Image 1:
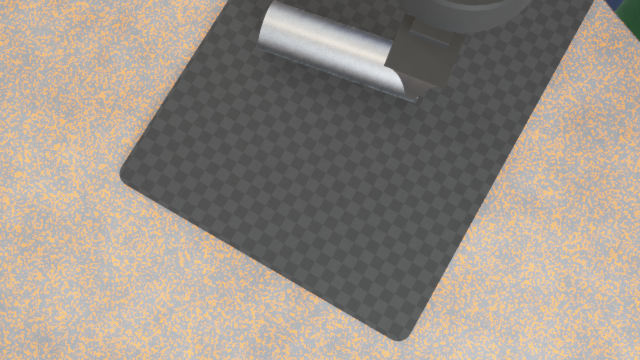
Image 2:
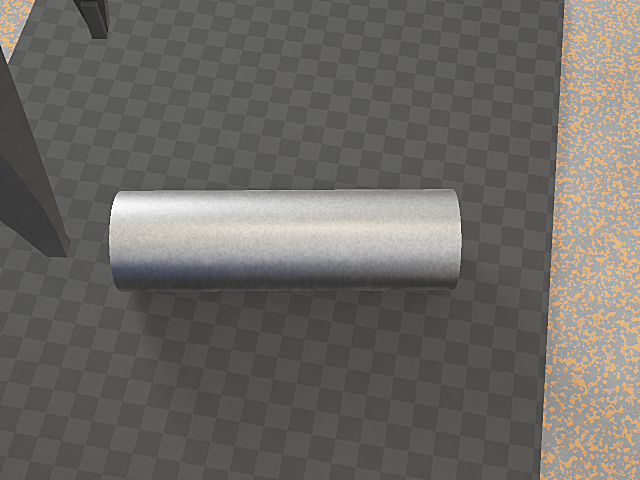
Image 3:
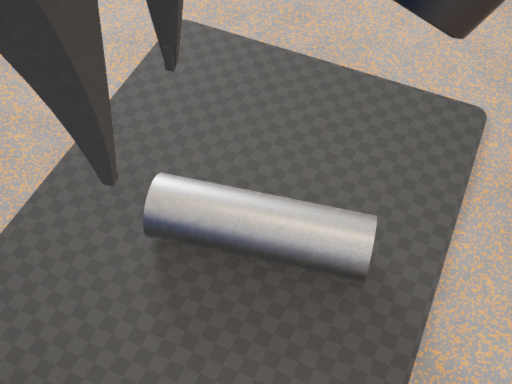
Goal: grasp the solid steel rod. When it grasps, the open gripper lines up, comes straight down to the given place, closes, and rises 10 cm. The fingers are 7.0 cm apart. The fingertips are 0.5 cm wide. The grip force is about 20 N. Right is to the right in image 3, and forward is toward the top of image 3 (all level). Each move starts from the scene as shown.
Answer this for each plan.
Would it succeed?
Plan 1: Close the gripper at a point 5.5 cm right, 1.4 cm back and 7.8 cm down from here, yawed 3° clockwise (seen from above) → Yes.
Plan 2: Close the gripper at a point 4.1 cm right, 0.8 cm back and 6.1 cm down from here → No.
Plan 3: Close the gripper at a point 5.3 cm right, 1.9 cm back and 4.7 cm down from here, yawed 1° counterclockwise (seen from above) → No.
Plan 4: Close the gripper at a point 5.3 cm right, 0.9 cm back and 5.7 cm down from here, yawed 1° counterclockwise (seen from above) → No.
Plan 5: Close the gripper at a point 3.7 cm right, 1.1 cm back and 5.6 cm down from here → No.
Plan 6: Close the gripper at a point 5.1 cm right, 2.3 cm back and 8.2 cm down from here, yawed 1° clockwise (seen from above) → Yes.
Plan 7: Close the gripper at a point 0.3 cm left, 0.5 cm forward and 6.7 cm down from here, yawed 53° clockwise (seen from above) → No.
